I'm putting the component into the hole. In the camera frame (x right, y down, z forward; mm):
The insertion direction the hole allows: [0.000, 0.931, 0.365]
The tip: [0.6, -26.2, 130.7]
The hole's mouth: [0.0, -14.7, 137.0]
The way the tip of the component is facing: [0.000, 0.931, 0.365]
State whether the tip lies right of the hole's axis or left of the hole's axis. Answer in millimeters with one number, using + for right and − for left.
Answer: +0.6

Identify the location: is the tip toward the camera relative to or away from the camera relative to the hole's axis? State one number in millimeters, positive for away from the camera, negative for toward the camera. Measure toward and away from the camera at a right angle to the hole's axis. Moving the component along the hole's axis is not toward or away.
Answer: -1.6

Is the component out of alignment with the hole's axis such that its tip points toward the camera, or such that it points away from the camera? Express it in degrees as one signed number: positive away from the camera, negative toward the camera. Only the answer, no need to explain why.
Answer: 0.0
